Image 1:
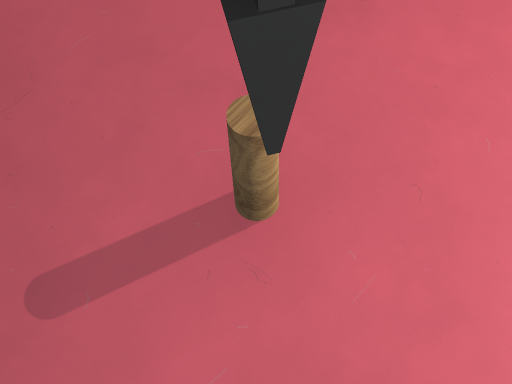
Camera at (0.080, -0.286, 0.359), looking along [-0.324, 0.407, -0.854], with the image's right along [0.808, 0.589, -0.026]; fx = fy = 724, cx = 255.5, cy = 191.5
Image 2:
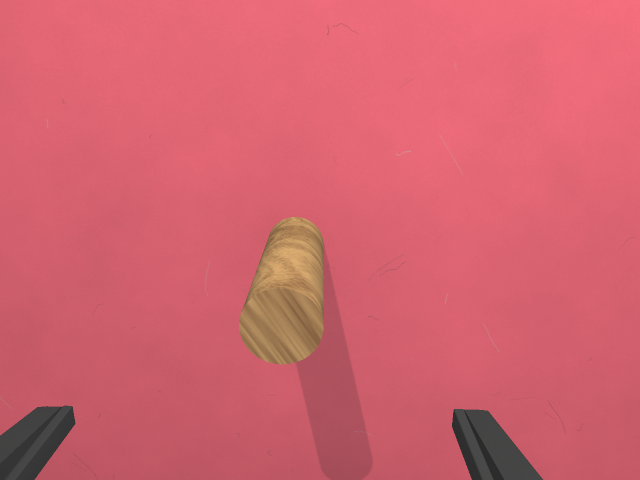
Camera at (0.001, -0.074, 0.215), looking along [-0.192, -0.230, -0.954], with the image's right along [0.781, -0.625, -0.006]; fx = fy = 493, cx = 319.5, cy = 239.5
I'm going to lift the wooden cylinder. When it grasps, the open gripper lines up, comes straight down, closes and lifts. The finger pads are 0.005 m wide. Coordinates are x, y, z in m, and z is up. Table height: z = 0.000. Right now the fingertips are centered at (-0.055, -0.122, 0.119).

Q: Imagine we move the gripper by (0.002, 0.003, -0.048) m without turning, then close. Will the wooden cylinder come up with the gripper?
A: Yes.
